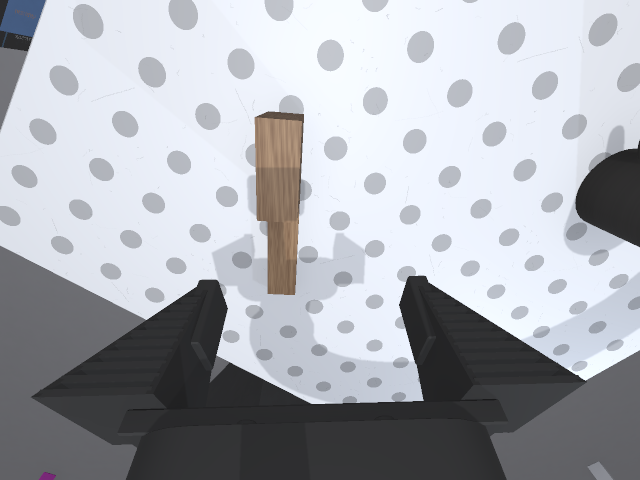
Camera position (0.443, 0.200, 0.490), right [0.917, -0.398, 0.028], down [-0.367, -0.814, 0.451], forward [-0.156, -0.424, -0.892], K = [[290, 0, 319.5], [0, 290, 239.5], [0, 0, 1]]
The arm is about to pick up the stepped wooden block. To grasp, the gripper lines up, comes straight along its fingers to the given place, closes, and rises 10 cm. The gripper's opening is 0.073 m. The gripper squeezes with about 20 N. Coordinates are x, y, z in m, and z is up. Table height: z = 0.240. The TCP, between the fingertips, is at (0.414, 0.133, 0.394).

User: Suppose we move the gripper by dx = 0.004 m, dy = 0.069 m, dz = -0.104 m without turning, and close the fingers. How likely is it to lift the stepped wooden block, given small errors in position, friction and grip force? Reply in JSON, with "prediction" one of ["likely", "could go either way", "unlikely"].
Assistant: {"prediction": "likely"}

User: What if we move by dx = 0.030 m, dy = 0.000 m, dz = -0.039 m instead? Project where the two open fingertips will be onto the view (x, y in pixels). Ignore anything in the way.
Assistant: (296, 227) and (438, 225)

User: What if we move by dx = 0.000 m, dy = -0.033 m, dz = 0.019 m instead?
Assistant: (255, 385) and (438, 380)
